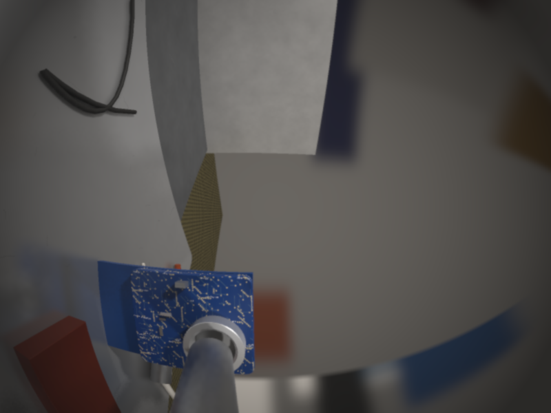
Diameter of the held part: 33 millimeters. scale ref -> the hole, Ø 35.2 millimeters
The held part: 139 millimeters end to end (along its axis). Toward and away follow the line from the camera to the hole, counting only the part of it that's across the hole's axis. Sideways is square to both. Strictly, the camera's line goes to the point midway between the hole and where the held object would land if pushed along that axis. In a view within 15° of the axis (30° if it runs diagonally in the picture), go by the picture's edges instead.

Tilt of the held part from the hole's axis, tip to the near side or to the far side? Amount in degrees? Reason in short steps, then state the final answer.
Tip at (210, 356)
50 mm back along its center line: (206, 395)
If it were straight, that would be at (193, 397)
The difference has a component of 5.9 px to the near side
At about 1.15 px/mm, that's 5.9 / 1.15 = 5.1 mm
Its tail end leans asin(5.1 / 50) = 6° that way, so its tip points to the far side
=> far side, 6 deg

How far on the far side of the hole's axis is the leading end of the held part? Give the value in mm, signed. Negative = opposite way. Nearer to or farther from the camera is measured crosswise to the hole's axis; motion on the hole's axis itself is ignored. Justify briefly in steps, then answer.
Tip at (210, 356), hole at (213, 350)
Gap along the axis ≈ 10.3 mm
Pushed straight in, it lands at (213, 350)
Its miss has a component of 0.3 px to the far side
Scale that way ≈ 1.01 px/mm
Offset = 0.3 / 1.01 = 0.3 mm
=> 0.3

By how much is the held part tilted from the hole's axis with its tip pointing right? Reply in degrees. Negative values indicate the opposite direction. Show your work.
Tip at (210, 356)
50 mm back along its center line: (206, 395)
If it were straight, that would be at (193, 397)
The difference has a component of 11.0 px right
At about 1.85 px/mm, that's 11.0 / 1.85 = 5.9 mm
Its tail end leans asin(5.9 / 50) = 7° that way, so its tip points left
=> -7

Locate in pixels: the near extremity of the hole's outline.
(220, 333)

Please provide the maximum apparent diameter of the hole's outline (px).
45 px

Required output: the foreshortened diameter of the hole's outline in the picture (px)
35 px

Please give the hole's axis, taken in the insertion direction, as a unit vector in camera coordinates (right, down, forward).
[-0.07, 0.13, 0.99]

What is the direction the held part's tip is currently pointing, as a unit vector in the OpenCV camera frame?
[-0.21, 0.17, 0.96]
